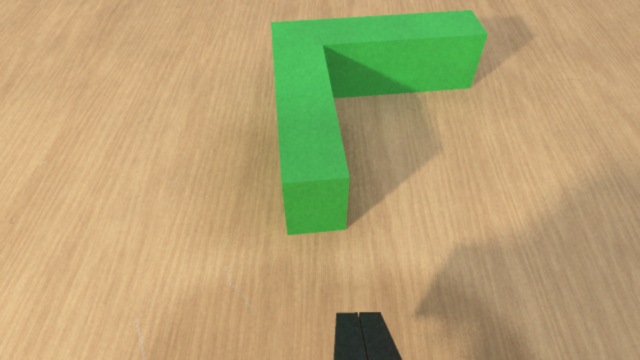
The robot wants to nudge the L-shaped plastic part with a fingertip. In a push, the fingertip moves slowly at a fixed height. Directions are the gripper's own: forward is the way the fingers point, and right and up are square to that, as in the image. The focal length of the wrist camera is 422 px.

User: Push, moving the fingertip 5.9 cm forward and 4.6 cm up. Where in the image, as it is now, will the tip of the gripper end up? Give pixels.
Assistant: [342, 137]

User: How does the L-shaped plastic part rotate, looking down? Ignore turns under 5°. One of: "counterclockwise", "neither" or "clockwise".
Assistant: neither

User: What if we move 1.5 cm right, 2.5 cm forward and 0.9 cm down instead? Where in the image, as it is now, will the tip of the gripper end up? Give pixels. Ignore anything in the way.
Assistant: [398, 322]
